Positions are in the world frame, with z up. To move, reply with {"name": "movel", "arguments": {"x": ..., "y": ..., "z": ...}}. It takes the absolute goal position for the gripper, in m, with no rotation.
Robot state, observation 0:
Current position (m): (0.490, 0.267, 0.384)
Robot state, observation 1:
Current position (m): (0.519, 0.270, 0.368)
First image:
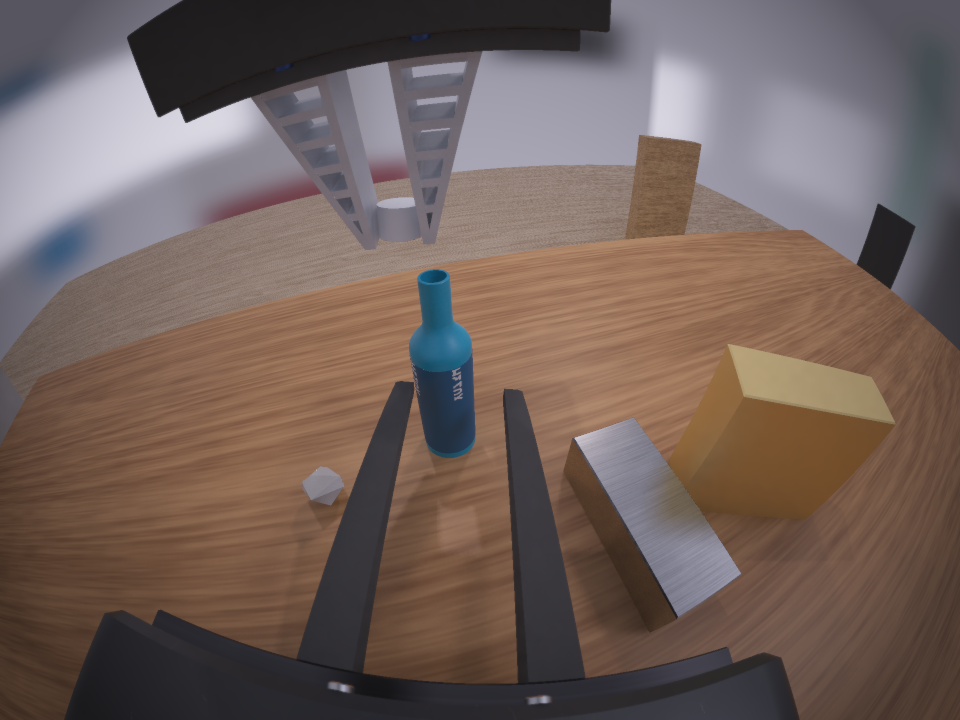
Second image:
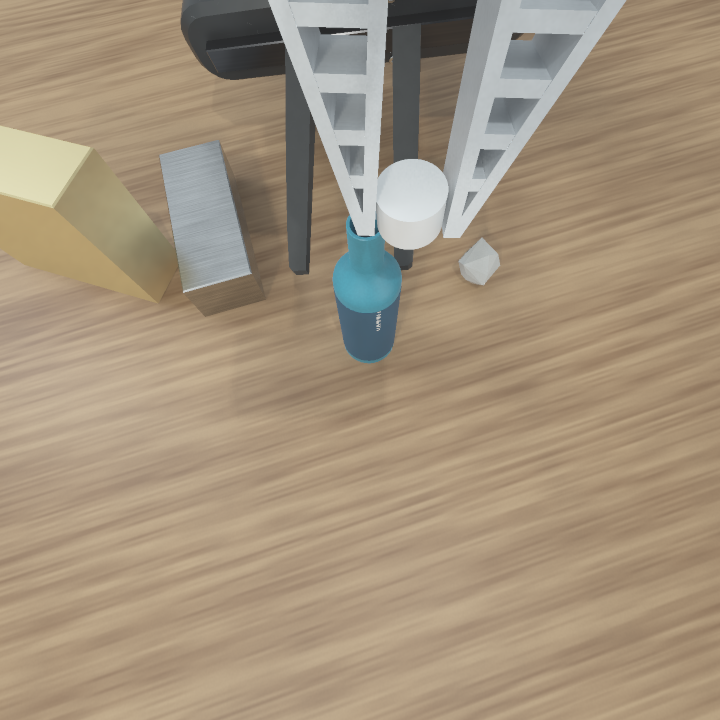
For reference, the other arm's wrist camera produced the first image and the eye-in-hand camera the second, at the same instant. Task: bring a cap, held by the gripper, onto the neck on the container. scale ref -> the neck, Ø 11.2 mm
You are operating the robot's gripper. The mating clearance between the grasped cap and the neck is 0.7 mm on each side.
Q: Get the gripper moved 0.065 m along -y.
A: {"name": "movel", "arguments": {"x": 0.519, "y": 0.205, "z": 0.368}}
